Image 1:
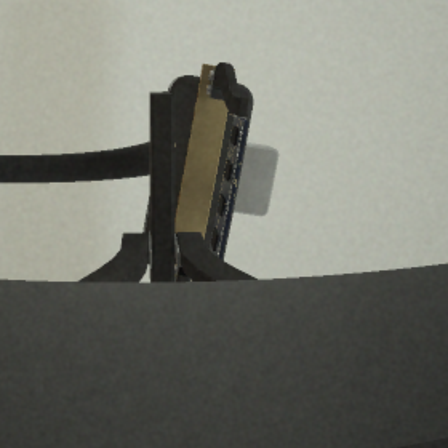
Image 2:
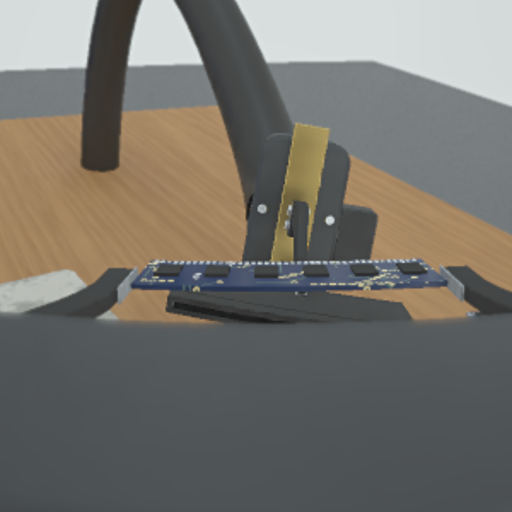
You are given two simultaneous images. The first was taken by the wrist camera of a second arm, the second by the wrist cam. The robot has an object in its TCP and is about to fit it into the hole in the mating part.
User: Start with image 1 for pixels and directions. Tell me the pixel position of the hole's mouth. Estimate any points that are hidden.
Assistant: x=159, y=222
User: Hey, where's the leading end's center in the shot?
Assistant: x=225, y=234
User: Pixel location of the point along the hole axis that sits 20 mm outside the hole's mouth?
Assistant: x=158, y=210
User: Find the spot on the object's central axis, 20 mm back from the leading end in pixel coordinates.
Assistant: x=220, y=221
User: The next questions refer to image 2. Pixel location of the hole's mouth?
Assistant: x=296, y=326
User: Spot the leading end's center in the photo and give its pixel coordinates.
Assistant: x=286, y=264
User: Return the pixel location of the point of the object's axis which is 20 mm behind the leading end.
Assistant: x=289, y=278
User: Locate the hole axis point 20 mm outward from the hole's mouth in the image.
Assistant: x=299, y=347
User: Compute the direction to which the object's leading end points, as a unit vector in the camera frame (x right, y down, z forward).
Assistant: [0.00, 0.02, 1.00]
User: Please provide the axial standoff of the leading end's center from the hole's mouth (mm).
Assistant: 14 mm
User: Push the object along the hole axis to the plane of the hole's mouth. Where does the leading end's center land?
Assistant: x=285, y=254
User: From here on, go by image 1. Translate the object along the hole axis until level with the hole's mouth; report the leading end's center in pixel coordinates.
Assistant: x=230, y=244
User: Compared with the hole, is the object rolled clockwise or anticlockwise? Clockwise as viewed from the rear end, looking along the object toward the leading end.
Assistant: Anticlockwise
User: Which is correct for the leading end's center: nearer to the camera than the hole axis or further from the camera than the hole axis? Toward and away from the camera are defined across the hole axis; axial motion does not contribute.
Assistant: Further
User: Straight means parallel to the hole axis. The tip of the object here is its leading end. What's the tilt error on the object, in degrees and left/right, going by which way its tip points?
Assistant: 2° left
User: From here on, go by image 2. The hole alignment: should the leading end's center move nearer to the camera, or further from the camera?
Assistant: Further
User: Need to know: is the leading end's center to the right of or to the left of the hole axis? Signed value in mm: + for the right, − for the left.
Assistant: -1
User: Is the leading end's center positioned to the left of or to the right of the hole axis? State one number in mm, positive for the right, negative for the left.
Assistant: -1
